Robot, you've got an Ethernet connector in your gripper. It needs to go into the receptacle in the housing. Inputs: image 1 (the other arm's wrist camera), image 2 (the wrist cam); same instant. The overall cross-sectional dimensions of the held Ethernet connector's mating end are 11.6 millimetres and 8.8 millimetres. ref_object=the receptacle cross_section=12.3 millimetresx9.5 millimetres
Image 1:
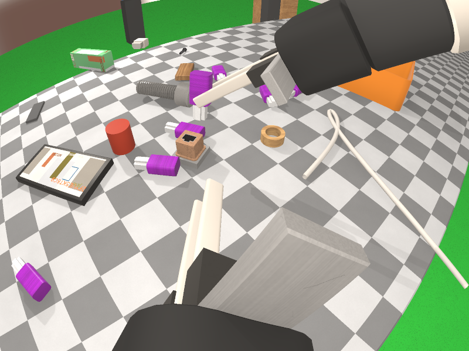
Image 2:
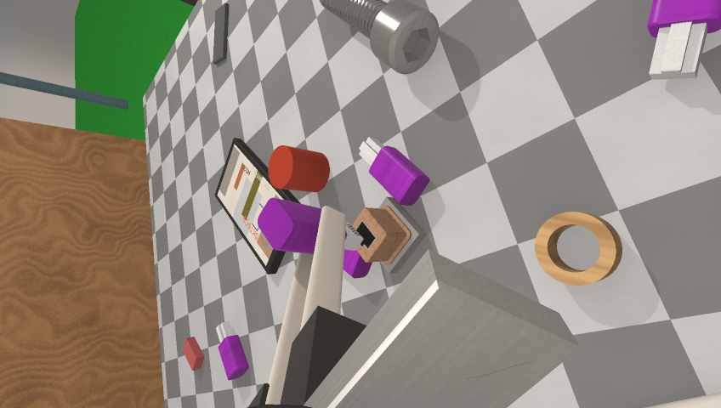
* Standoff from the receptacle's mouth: 21 mm
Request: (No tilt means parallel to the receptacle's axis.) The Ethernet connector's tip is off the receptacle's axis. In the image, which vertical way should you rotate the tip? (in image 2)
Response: Up
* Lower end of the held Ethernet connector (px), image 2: (352, 236)
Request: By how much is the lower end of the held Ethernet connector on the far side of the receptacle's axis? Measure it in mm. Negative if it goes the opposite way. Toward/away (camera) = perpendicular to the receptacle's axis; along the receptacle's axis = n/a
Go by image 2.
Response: -12
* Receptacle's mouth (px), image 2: (365, 234)
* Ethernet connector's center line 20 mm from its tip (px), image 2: (321, 231)
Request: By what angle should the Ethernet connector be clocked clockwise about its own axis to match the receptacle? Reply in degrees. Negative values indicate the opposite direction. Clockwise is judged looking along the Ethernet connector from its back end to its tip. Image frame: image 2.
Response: 5
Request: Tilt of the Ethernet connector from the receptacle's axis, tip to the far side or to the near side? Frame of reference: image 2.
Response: Far side
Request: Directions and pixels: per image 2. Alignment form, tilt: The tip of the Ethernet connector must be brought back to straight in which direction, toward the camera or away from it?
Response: The tip must be brought back 7° toward the camera.
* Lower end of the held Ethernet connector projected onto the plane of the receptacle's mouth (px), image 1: (201, 135)
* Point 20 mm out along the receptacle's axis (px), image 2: (335, 234)
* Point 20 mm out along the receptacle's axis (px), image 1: (187, 120)
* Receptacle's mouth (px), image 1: (189, 137)
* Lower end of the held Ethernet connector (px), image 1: (200, 117)
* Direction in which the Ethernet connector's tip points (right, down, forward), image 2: [0.61, 0.17, 0.77]
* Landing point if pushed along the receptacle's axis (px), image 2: (383, 236)
